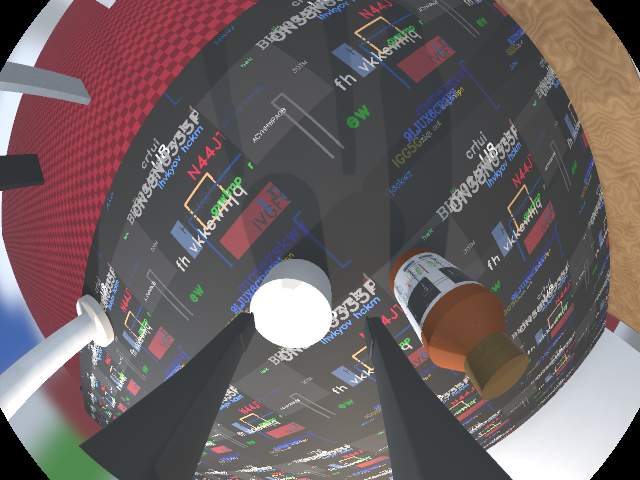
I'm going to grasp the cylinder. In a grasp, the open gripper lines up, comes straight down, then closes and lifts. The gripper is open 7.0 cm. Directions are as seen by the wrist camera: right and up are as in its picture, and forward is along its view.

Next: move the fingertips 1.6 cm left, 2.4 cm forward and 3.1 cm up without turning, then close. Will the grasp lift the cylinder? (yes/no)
no

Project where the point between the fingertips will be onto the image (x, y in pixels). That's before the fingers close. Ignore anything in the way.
[288, 271]

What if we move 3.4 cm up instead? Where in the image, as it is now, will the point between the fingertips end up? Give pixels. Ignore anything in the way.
[308, 272]

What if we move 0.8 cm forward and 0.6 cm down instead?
[309, 329]

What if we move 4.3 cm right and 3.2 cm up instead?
[379, 274]

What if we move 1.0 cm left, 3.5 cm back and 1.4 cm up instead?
[283, 323]

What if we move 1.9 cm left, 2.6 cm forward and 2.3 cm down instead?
[285, 340]

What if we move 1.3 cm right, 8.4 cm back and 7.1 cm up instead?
[345, 162]
